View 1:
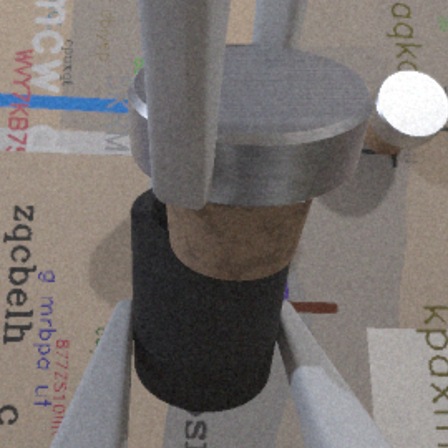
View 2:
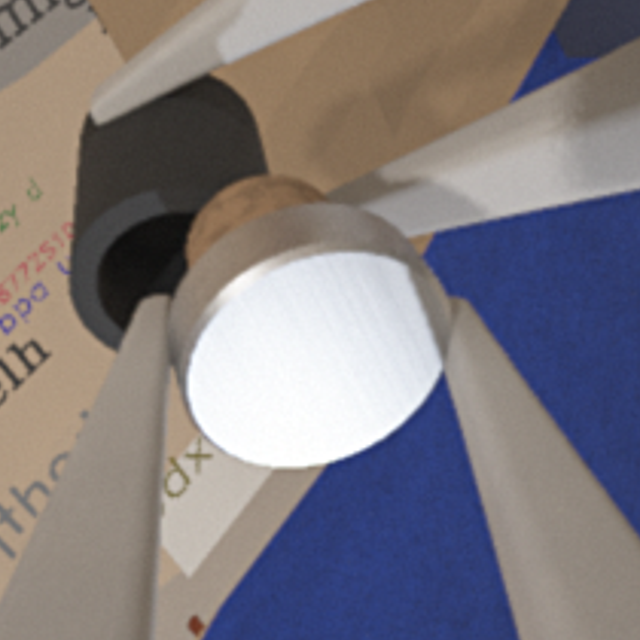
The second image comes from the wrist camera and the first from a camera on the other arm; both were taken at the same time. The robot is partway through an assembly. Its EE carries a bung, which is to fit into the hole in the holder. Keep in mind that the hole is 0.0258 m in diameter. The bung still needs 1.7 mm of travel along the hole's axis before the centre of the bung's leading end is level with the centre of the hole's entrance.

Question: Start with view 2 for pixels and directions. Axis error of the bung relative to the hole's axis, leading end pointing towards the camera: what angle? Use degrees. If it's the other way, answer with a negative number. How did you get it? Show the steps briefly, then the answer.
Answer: If it were straight, the bung would be seen about 36° from end-on
It's seen about 36° from end-on
Its rear end leans 36 - 36 = 0°
So: 0
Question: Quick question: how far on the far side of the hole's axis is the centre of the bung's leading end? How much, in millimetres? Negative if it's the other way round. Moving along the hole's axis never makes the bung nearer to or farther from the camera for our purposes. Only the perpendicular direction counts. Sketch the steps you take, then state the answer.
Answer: View 2: leading end at [263, 243], hole at [181, 282]
View 1: leading end at [232, 238], hole at [213, 211]
Let g be the gap along the axis, d the offset away from view 2's camera, and s the offset to the right in view 2
s ≈ 12.9 mm
In view 2 it looks -4.8 mm out along the axis: 0.6 g + 0.79 d - 0.06 s = -4.8
In view 1 it looks -4.7 mm out along the axis: 0.89 g + 0.08 d - 0.44 s = -4.7
Solving: g = 1.7 mm, d = -6.4 mm
So: -6.4
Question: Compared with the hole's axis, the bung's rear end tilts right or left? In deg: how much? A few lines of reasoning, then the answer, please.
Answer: Leading end at [263, 243]
20 mm back along its center line: [302, 325]
If it were straight, that would be at [282, 331]
The difference has a component of 20.7 px right
At about 7.72 px/mm, that's 20.7 / 7.72 = 2.7 mm
Its rear end leans asin(2.7 / 20) = 8° that way, so its leading end points left
So: right, 8 degrees
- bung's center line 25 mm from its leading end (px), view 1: [246, 104]
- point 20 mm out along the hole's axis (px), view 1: [221, 112]
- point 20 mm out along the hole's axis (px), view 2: [188, 372]
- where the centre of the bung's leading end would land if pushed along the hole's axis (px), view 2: [262, 236]
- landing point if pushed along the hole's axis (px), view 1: [231, 246]
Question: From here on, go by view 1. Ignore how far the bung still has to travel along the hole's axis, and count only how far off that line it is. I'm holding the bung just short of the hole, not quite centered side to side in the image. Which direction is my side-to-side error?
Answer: Rightward.
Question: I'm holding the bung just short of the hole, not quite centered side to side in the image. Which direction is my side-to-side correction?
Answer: Leftward.
